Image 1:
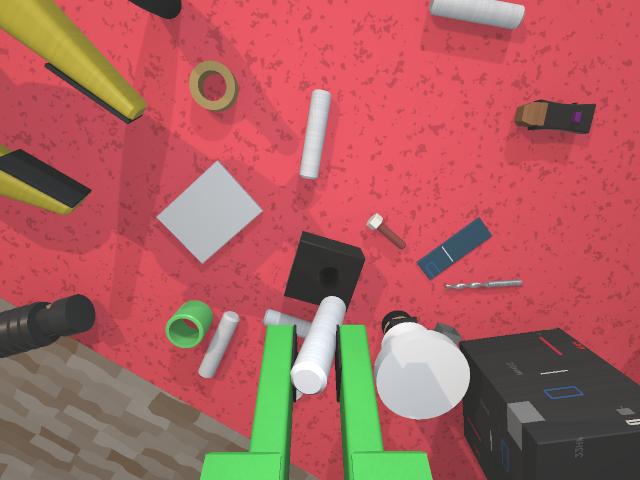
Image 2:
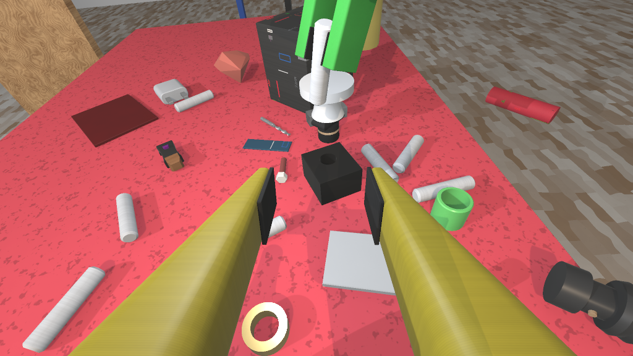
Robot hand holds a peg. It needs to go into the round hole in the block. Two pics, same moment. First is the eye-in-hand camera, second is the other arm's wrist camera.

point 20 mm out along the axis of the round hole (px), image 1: [330, 289]
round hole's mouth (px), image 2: [328, 158]
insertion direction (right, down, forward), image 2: [0.07, 0.71, 0.70]
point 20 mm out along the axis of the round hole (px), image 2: [327, 141]
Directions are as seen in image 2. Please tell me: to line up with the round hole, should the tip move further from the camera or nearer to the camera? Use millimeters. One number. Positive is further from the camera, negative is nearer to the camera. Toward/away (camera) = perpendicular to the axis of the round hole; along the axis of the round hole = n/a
6
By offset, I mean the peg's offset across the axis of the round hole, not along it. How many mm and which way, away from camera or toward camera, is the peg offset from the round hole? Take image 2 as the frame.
6 mm toward the camera.
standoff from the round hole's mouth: 61 mm
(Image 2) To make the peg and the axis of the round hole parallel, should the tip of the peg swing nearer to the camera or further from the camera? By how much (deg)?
nearer, 8.2 degrees
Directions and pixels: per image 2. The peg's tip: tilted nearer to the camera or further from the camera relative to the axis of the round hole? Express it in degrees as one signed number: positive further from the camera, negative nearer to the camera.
8.2
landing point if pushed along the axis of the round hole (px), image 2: [321, 163]
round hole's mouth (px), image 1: [329, 278]
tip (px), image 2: [317, 101]
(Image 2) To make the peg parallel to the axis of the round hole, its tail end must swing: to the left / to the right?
left
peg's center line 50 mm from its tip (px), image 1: [311, 370]
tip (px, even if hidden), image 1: [333, 306]
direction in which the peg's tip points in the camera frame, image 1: [0.19, -0.26, 0.95]
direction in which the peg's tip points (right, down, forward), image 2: [-0.08, 0.60, 0.80]
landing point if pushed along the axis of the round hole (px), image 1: [328, 266]
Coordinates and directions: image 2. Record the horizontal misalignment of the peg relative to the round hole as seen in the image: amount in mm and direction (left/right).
6 mm left
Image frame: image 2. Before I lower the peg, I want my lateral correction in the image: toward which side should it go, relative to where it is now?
The right.
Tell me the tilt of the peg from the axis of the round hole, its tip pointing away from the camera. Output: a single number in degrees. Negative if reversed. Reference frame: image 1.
0.0
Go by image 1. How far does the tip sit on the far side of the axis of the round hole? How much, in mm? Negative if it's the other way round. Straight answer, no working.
-8
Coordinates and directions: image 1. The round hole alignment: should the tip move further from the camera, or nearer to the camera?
further
